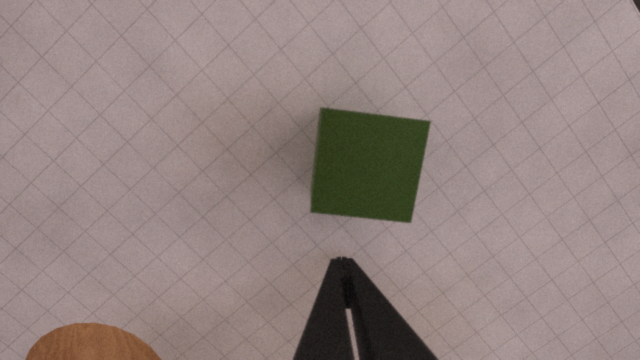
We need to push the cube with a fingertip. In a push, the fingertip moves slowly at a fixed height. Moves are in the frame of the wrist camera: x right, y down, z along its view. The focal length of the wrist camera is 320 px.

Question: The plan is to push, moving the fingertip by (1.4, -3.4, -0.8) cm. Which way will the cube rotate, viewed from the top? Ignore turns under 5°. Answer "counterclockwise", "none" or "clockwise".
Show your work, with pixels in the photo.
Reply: The push goes from (341, 271) to (380, 184).
In the photo, it goes mostly up.
The center of mass is at (360, 159).
The push's line passes right of the center of mass.
Pushing up, right of the center of mass, turns it counterclockwise.
Answer: counterclockwise

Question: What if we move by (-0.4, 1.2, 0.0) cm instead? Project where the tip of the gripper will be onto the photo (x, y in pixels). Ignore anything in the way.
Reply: (331, 303)
